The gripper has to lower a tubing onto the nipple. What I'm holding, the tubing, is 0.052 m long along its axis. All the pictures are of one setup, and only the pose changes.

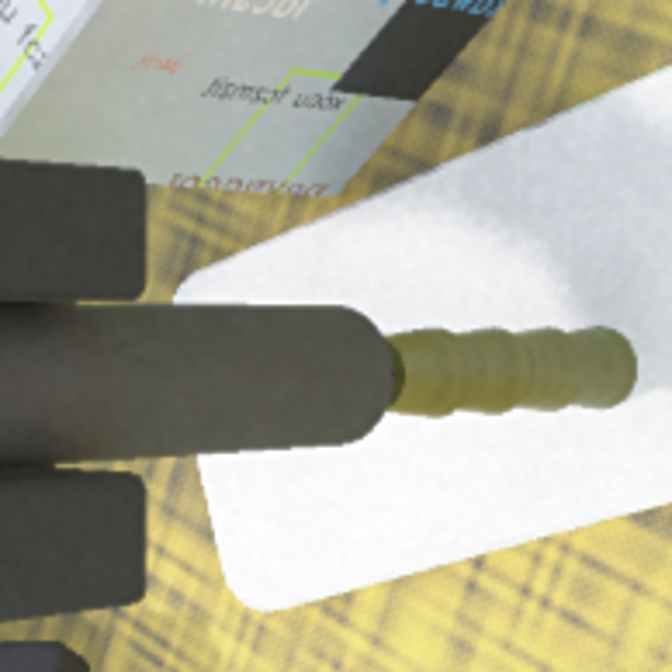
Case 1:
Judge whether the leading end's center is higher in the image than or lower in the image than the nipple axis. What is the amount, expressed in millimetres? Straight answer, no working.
0.0 mm
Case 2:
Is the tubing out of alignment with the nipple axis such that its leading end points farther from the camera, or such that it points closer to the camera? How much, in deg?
0 deg

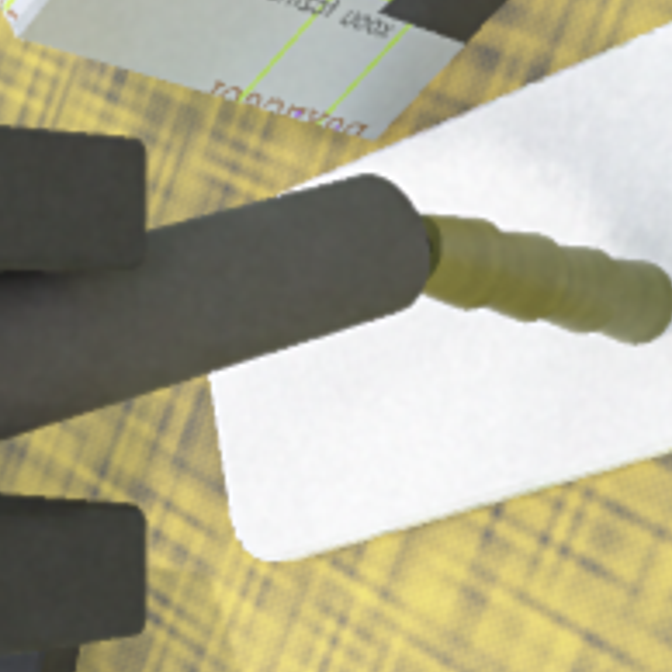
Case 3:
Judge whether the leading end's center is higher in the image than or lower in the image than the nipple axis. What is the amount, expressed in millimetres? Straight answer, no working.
Lower, 0.1 mm
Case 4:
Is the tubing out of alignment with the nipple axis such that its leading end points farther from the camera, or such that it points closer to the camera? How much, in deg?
Closer, 4 deg

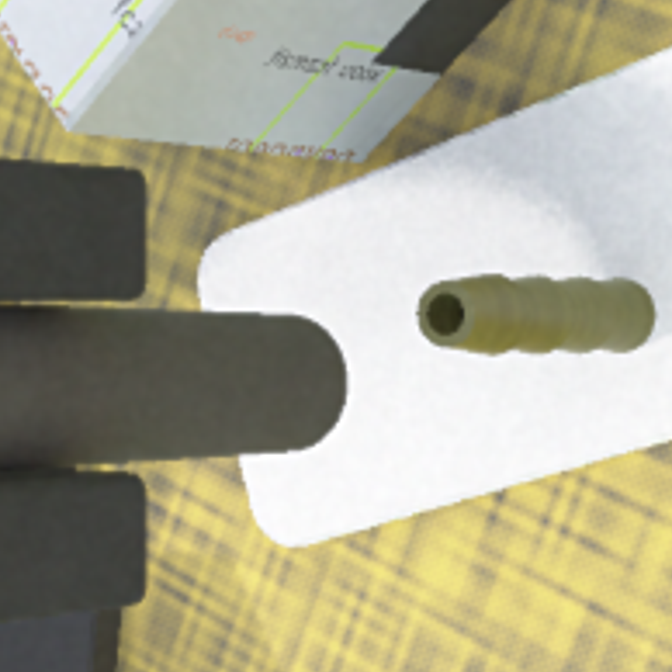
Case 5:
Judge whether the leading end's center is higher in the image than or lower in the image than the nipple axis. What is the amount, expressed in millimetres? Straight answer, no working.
Lower, 4.9 mm
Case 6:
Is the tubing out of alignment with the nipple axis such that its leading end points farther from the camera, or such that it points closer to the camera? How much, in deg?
Farther, 4 deg

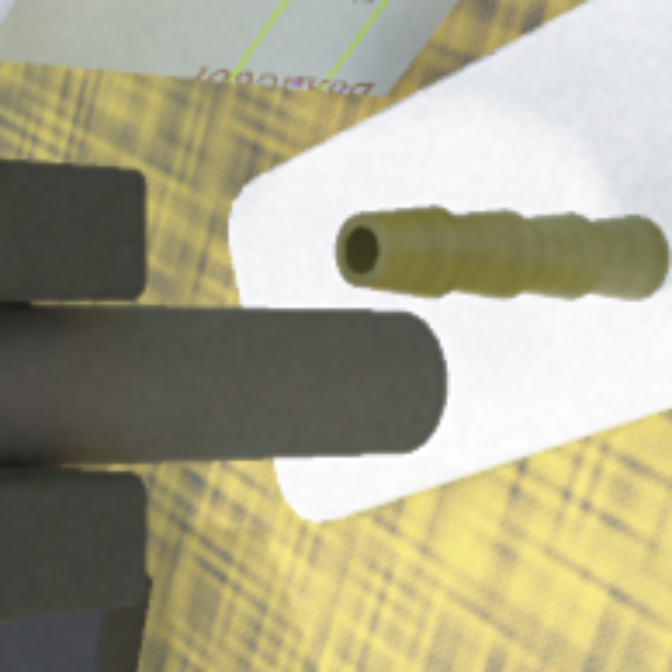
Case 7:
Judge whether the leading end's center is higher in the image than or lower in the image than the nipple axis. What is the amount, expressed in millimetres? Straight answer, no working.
Lower, 8.9 mm
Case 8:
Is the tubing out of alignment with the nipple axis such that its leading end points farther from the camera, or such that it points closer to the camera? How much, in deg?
Closer, 4 deg
